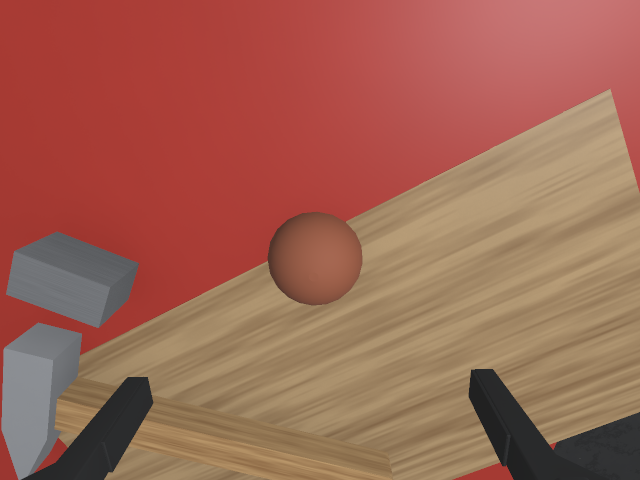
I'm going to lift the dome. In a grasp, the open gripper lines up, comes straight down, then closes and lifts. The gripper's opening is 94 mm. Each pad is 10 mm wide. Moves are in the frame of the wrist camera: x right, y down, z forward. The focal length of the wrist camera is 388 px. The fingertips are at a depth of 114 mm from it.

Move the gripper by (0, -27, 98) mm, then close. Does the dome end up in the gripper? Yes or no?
No

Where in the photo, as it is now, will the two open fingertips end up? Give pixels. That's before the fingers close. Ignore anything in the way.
(228, 271) and (400, 266)
